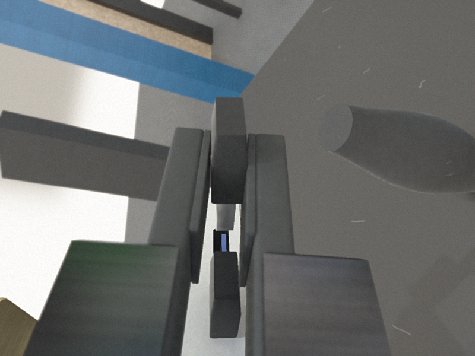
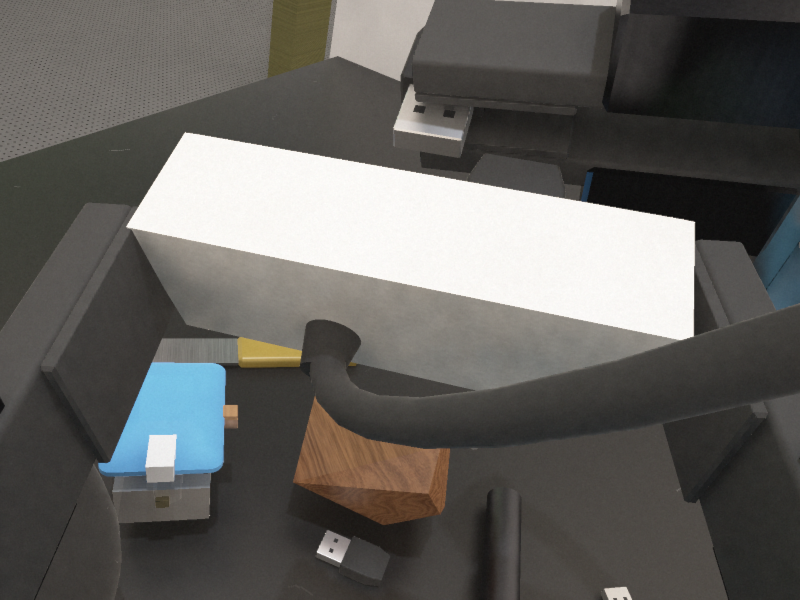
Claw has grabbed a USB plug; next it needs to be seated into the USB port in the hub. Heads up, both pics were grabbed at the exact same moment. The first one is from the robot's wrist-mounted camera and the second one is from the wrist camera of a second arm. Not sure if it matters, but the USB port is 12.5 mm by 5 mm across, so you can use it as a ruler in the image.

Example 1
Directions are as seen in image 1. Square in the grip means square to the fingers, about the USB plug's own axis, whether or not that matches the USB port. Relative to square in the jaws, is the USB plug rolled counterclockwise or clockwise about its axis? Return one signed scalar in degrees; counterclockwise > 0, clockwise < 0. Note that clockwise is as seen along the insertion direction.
+5
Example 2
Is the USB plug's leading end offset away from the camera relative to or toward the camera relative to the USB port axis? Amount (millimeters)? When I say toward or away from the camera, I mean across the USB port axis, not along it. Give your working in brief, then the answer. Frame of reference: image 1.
Image 1: leading end at (224, 212), USB port at (221, 245)
Image 2: leading end at (426, 144), USB port at (369, 235)
Let g be the gap along the axis, d the offset away from image 1's camera, and s the offset to the right in image 1
s ≈ 0.1 mm
In image 1 it looks 8.4 mm out along the axis: 0.56 g + 0.83 d = 8.4
In image 2 it looks 18.2 mm out along the axis: 0.81 g - 0.2 d - 0.55 s = 18.2
Solving: g = 21.5 mm, d = -4.4 mm
Final answer: 4.4 mm toward
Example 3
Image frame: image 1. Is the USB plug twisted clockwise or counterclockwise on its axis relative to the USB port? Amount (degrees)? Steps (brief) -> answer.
Across its leading end, its midline runs from (215, 212) to (232, 212)
Matched to the USB port, that would run from (215, 212) to (232, 212)
So it's rolled about 0°
Final answer: 0°
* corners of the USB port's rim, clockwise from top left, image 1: (213, 228), (228, 228), (230, 263), (213, 263)
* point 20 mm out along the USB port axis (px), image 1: (224, 203)
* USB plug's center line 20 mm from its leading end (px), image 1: (227, 155)
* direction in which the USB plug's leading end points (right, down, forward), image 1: [-0.06, 0.69, 0.72]
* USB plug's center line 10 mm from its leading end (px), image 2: (439, 105)
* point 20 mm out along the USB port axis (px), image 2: (400, 146)
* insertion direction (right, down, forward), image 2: [-0.25, 0.82, -0.51]
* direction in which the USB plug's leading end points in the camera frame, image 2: [-0.25, 0.83, -0.50]
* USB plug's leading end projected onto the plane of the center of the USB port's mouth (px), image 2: (395, 239)
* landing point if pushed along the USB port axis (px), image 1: (220, 257)
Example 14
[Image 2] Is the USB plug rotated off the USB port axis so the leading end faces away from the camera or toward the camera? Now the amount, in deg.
0°
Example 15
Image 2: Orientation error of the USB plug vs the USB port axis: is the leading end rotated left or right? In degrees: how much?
0°
